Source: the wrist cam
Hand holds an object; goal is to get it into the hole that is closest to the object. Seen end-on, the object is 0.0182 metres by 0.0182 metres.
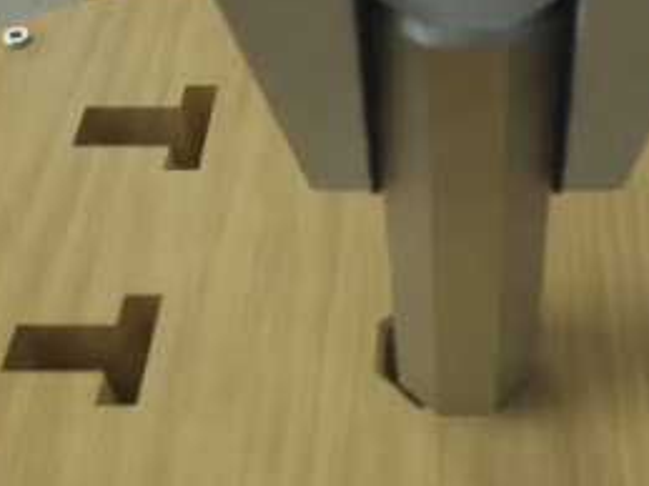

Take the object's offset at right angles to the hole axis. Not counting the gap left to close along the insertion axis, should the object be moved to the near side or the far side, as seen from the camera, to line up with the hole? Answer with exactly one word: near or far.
far
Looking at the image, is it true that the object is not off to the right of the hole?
No
